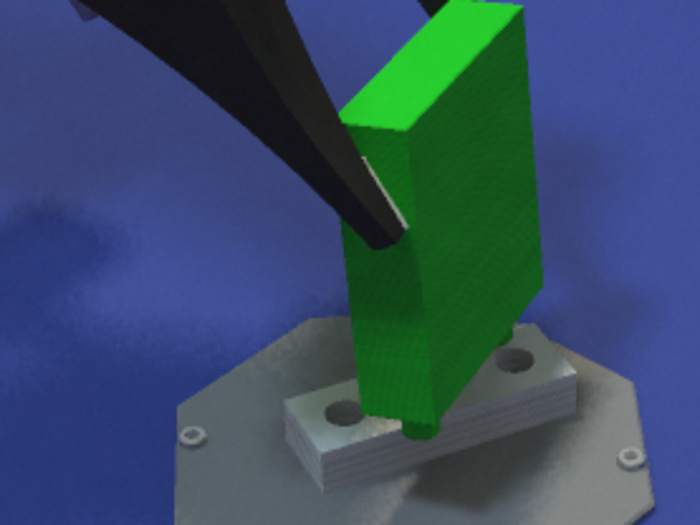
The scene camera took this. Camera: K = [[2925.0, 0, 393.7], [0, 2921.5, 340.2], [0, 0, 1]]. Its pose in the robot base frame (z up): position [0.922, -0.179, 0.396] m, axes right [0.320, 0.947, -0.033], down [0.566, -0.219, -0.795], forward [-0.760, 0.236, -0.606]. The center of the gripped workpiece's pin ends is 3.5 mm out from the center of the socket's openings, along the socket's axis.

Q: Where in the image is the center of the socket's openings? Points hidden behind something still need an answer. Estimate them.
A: [430, 386]
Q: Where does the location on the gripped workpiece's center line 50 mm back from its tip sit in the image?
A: [440, 184]
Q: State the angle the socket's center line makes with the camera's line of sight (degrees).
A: 51.8°
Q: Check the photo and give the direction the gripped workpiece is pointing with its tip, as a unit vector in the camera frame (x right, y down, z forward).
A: [0.09, 0.87, 0.49]
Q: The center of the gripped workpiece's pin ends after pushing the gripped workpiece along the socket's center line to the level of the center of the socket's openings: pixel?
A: [459, 396]
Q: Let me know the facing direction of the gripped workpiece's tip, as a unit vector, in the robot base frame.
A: [0.15, 0.01, -0.99]
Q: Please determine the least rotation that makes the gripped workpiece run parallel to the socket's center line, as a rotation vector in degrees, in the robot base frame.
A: [-1, 8, 0]
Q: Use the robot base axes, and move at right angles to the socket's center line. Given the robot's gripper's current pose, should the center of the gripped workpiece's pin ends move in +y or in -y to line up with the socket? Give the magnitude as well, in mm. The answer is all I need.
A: -y, 4.8 mm
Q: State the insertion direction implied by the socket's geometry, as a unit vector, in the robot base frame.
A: [0.00, 0.00, -1.00]
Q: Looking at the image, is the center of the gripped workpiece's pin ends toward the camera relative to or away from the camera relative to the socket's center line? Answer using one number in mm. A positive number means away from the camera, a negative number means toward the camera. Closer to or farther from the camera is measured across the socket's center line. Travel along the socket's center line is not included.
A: -4.0
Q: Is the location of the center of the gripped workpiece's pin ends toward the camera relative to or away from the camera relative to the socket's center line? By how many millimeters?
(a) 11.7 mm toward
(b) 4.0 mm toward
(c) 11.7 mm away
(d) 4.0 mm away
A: b
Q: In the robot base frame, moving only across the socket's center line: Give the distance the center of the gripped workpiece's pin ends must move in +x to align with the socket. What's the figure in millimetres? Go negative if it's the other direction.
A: -5.8
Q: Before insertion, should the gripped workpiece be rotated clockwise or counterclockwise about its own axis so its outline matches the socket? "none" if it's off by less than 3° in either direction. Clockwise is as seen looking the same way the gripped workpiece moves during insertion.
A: clockwise
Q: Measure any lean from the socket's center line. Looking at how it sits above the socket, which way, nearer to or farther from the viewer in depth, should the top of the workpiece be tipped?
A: Toward the viewer
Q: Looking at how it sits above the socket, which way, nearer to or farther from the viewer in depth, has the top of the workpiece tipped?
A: Away from the viewer
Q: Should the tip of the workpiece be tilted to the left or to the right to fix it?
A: The tip should be tilted to the left.
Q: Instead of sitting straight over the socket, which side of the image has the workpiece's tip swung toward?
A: Right
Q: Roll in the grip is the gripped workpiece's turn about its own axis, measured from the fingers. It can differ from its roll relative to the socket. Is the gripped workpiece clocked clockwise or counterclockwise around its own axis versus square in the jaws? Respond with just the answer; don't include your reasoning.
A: clockwise
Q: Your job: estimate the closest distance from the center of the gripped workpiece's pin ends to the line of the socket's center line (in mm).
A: 7.5 mm
